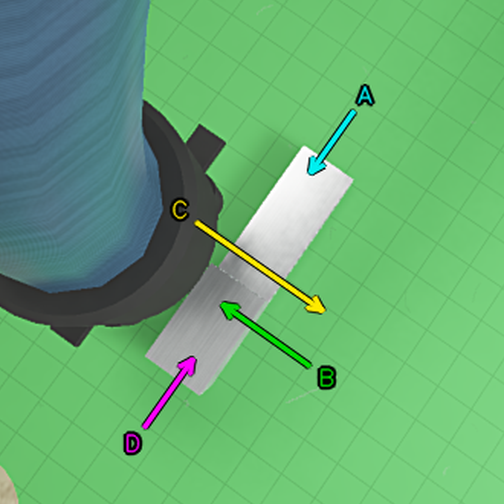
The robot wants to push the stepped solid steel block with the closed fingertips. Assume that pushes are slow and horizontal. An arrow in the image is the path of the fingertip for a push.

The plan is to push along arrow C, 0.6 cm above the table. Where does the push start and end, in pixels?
From [197, 223] to [321, 310]

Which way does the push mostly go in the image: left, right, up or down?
right

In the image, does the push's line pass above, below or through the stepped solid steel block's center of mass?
Above it

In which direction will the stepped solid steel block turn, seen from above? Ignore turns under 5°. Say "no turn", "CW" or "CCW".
CW
